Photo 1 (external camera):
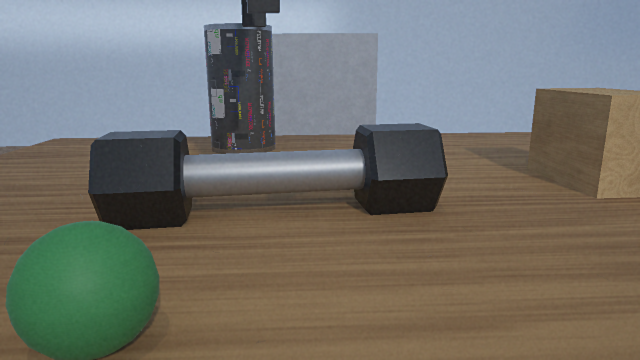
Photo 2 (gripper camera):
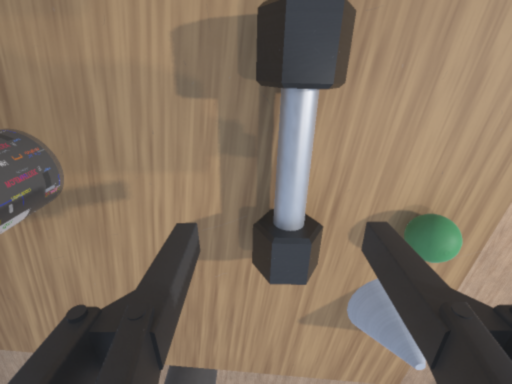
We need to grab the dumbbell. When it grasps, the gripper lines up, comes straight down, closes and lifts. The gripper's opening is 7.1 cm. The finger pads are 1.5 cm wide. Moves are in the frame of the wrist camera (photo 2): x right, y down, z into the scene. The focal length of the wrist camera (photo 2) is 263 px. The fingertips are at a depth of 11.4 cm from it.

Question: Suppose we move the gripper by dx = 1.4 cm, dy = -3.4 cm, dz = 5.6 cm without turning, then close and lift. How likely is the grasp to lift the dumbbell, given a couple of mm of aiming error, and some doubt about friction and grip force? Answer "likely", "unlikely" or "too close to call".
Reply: unlikely
